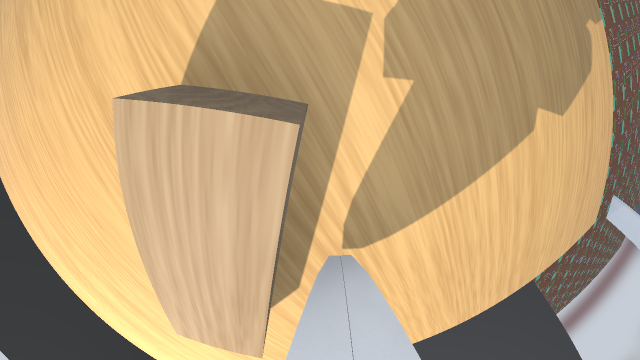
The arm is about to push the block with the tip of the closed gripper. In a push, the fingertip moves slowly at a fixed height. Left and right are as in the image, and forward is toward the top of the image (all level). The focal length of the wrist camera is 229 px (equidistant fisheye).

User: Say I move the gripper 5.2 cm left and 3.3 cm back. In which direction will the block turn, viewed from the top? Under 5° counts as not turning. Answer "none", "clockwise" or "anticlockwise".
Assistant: clockwise

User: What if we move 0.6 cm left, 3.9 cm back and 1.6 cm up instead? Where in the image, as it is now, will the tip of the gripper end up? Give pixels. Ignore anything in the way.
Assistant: (326, 328)

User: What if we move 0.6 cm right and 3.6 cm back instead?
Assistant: (345, 302)

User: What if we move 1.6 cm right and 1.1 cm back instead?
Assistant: (367, 277)

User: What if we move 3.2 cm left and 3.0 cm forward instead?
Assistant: (268, 216)

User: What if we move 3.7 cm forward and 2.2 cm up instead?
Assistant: (349, 236)

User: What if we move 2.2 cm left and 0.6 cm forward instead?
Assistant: (295, 255)

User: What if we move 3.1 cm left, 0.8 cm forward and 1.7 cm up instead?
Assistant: (272, 278)
